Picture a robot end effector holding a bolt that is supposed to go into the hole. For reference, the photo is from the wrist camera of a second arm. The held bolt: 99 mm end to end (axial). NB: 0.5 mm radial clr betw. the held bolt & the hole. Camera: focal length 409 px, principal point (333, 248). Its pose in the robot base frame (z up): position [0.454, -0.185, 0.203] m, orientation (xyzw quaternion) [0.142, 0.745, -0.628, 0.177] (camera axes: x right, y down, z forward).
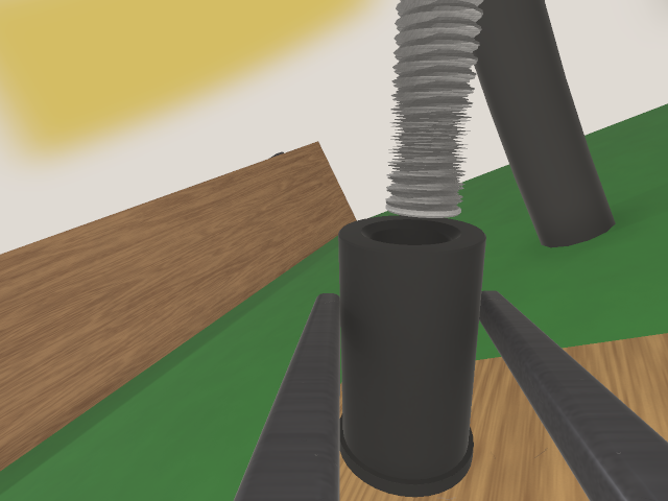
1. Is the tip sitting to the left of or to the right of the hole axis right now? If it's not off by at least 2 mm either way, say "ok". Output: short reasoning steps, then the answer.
Tip at (422, 211), hole at (410, 230)
Gap along the axis ≈ 4.1 mm
Pushed straight in, it lands at (421, 226)
Its miss has a component of 11.6 px right
Scale that way ≈ 3.95 px/mm
Offset = 11.6 / 3.95 = 2.9 mm
So: right

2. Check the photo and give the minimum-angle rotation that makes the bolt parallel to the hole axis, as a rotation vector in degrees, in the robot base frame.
[-2, 3, -1]

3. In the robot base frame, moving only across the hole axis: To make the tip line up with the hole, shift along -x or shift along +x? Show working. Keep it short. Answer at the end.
Move right ≈ -2.9 mm, along [-0.88, 0.19, -0.43]
Move to the far side ≈ -4.4 mm, along [-0.23, -0.97, 0.04]
x: -2.9 × -0.88 + -4.4 × -0.23 = 3.6 mm
So: +x

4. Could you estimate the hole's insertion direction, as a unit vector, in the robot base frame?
[0.42, -0.13, -0.90]

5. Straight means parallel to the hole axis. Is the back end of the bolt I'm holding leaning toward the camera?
No.

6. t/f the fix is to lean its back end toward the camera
true

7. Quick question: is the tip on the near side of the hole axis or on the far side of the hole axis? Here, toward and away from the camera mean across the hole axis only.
far side

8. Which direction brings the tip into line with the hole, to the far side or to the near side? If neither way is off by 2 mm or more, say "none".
near side

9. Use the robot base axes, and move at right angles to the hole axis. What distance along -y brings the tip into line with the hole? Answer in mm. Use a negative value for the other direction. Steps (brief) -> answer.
Move right ≈ -2.9 mm, along [-0.88, 0.19, -0.43]
Move to the far side ≈ -4.4 mm, along [-0.23, -0.97, 0.04]
y: -2.9 × 0.19 + -4.4 × -0.97 = 3.7 mm
So: -3.7

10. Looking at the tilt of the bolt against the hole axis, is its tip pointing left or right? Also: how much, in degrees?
2 degrees left

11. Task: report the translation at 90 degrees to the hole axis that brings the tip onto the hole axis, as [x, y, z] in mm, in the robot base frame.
[3.6, 3.8, 1.1]
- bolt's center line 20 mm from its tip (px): (429, 131)
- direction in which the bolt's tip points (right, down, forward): [-0.02, 0.96, 0.26]
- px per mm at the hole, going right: 4.0
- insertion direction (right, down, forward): [0.03, 0.95, 0.30]
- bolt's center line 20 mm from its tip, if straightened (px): (425, 131)
